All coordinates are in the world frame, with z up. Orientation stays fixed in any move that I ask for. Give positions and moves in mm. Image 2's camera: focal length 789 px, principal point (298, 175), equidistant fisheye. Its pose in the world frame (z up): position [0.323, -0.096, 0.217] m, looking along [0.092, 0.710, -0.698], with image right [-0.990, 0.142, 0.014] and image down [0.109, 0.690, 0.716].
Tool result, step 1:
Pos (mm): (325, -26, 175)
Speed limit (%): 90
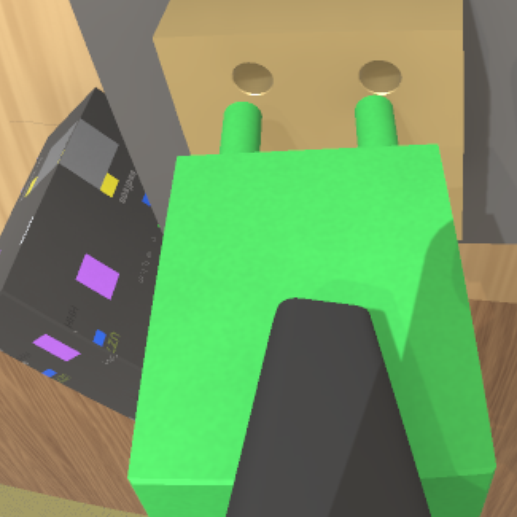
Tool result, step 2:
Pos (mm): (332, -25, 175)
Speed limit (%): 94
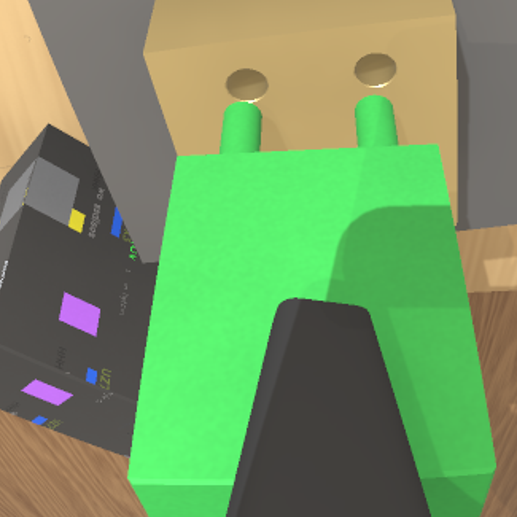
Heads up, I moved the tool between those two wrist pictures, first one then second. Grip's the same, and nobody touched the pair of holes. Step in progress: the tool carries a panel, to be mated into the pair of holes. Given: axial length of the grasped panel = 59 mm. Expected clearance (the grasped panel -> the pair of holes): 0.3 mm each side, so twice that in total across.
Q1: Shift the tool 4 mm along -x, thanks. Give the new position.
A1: (328, -25, 175)
